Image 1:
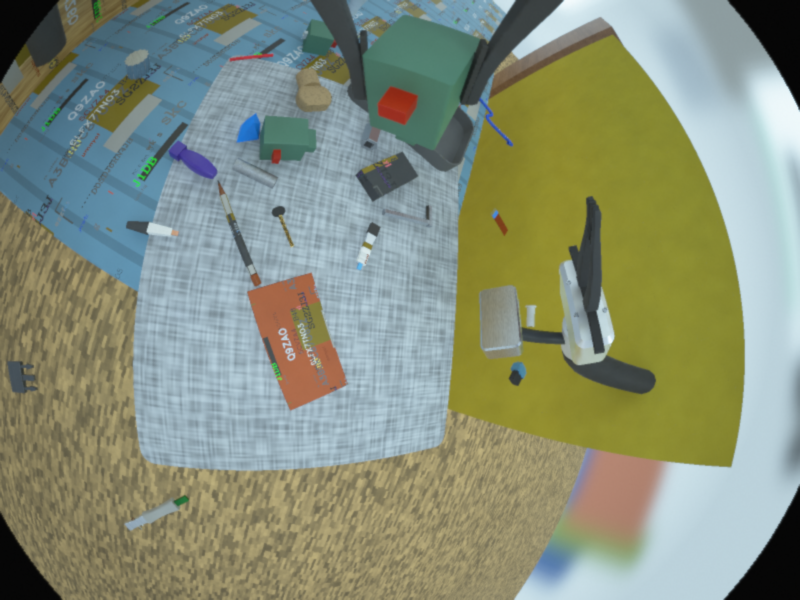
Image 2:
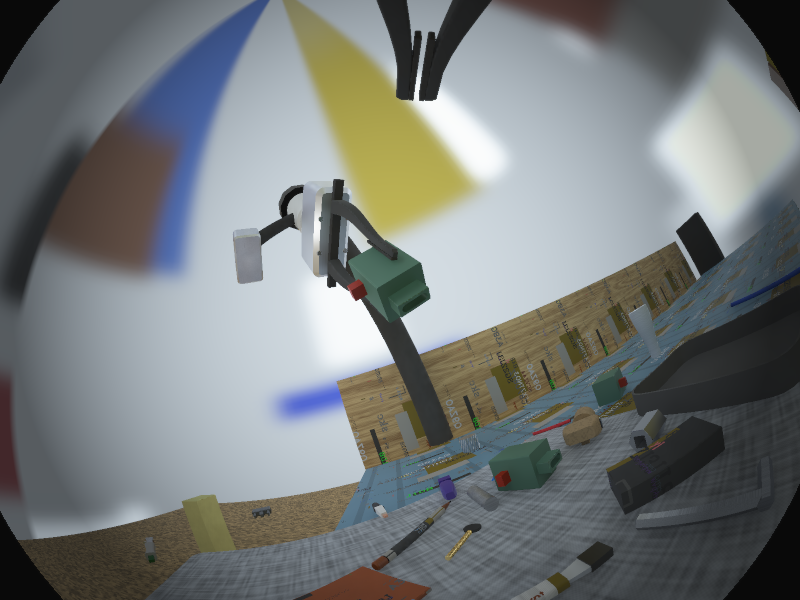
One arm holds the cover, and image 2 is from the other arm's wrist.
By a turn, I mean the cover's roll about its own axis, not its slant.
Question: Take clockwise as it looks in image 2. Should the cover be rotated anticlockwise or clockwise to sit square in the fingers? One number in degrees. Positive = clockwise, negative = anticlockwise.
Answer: +25.5

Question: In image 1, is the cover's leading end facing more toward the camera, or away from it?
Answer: away

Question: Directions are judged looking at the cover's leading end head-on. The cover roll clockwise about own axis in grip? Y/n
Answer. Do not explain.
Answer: no
